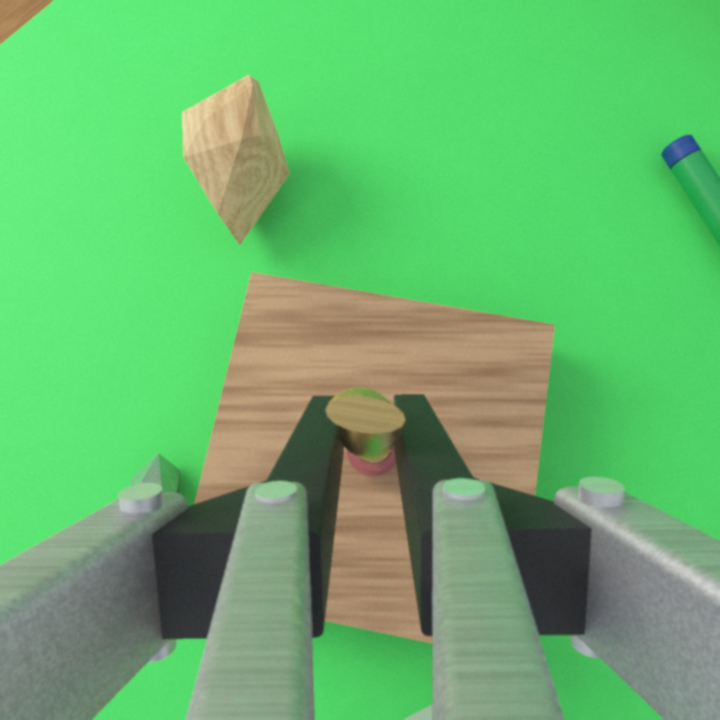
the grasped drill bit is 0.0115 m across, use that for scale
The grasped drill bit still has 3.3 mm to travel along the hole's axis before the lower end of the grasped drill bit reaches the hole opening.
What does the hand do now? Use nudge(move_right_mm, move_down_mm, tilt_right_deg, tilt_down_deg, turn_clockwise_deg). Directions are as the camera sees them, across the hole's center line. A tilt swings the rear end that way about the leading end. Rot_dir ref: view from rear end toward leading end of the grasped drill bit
nudge(0.0, -0.9, 1, -1, 0)
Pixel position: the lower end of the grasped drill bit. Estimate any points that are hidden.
(373,446)
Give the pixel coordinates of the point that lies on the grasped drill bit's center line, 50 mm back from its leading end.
(371,438)
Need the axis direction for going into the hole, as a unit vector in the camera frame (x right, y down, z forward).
[0.02, 0.22, 0.98]
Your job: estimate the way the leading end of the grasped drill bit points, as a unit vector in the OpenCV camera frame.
[0.04, 0.19, 0.98]
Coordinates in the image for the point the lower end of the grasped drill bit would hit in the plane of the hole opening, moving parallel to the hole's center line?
(373,447)
